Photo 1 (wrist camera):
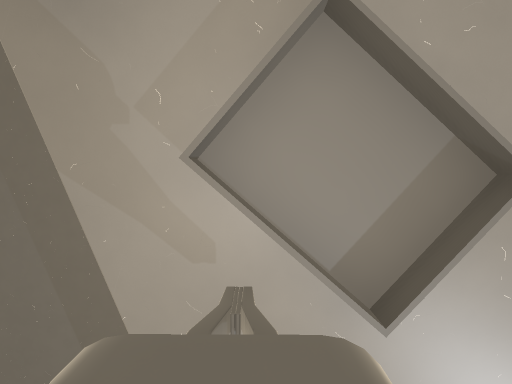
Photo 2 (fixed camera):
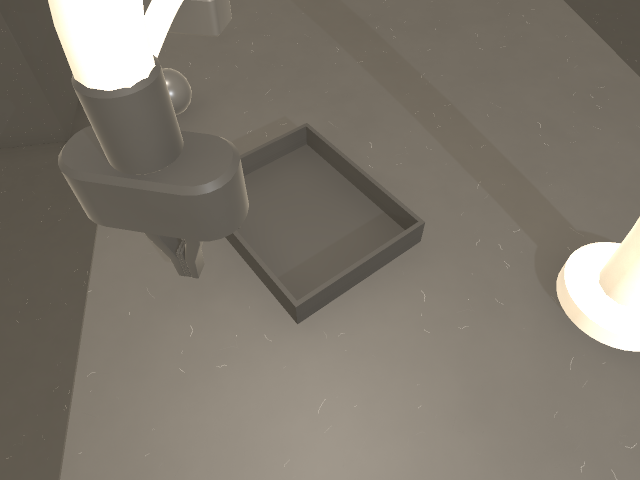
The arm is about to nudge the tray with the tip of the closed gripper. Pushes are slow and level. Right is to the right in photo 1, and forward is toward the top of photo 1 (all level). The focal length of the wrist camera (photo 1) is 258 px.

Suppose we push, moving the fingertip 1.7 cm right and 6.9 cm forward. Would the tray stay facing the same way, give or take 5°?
No

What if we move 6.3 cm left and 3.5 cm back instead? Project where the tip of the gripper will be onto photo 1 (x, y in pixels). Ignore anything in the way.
[141, 349]

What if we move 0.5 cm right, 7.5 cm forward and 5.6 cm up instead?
[241, 183]

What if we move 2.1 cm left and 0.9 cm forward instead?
[205, 283]

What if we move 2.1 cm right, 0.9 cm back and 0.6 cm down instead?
[272, 305]

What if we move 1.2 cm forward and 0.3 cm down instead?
[239, 277]
